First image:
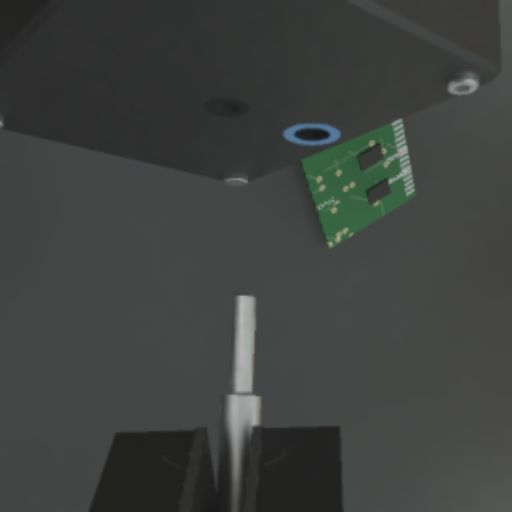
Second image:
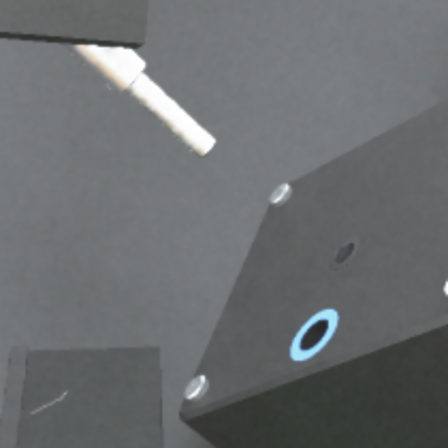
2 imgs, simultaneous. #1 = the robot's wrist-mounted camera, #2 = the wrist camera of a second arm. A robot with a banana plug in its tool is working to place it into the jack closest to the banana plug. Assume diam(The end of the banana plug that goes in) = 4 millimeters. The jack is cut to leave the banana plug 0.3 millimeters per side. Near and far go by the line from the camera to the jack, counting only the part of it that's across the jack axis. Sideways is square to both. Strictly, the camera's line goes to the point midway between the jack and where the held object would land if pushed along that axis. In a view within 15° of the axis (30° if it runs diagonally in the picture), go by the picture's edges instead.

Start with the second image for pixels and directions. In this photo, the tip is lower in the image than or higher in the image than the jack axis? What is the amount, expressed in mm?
2.8 mm lower

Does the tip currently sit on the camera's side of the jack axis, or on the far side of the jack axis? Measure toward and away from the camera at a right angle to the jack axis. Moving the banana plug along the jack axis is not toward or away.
Camera's side

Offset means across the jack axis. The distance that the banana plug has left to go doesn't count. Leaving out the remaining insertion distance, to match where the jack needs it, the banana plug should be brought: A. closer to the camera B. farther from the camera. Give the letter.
B

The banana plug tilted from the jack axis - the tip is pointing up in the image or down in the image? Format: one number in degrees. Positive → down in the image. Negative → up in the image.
0

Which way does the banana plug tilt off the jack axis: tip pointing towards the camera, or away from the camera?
Towards

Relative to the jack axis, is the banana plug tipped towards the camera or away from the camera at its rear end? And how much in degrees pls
3° away

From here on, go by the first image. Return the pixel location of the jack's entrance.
[226, 107]

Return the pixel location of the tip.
[244, 294]

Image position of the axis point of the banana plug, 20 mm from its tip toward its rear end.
[240, 407]

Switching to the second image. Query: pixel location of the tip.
[208, 150]

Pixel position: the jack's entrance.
[344, 253]

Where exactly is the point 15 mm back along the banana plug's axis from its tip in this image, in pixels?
[143, 90]

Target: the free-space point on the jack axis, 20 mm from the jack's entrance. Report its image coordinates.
[267, 182]

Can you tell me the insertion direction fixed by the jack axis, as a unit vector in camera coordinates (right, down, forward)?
[0.70, 0.61, 0.39]

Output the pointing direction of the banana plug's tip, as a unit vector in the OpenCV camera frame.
[0.71, 0.63, 0.33]

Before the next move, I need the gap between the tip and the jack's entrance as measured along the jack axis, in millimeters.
32.4

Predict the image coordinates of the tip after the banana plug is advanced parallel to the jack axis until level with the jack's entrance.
[337, 268]

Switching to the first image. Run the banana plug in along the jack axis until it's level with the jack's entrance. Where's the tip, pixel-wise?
[240, 113]

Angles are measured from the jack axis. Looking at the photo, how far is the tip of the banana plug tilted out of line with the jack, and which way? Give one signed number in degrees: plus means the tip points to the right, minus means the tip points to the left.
3°

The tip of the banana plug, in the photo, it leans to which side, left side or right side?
right
